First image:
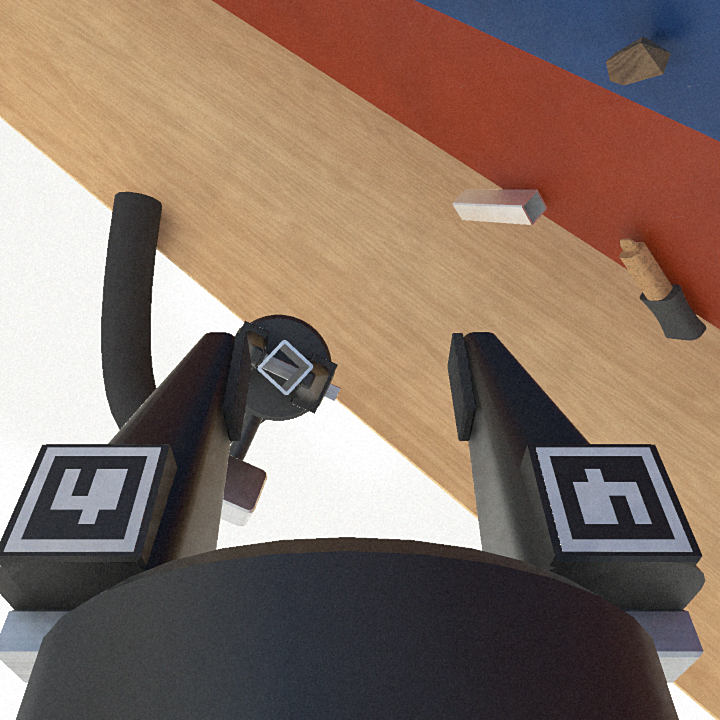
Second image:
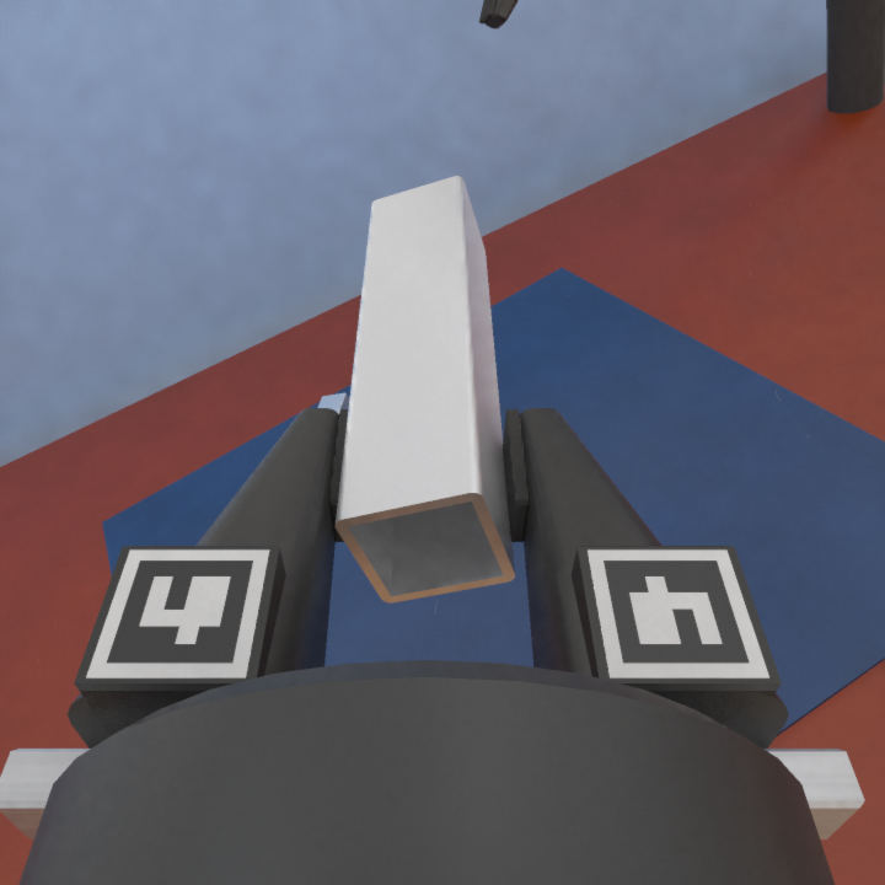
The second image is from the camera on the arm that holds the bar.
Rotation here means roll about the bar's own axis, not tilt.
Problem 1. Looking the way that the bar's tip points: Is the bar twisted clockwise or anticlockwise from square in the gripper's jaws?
Anticlockwise
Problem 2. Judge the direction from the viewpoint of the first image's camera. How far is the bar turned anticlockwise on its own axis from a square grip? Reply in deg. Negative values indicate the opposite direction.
-18
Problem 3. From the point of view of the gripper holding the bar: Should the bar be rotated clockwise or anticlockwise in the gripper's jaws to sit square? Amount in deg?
Clockwise, 18°
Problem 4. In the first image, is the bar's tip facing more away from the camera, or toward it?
Toward
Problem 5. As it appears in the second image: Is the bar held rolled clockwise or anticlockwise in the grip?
Anticlockwise
